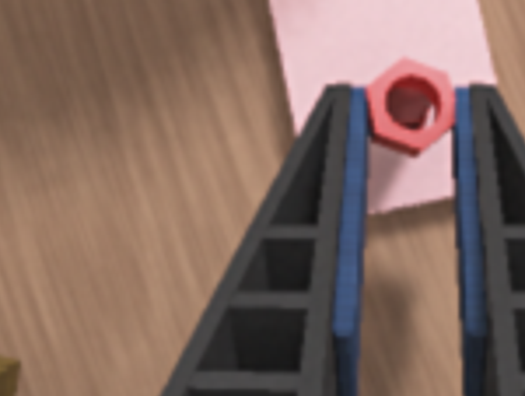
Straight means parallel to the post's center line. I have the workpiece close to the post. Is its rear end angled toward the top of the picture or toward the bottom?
Top
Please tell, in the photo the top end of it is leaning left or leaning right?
right
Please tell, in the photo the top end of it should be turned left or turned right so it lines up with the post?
left
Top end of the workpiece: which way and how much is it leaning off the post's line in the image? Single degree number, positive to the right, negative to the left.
9.4°
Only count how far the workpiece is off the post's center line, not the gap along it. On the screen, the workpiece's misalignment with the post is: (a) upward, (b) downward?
(b) downward
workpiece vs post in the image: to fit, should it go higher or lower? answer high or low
high
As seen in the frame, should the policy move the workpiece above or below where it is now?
Above
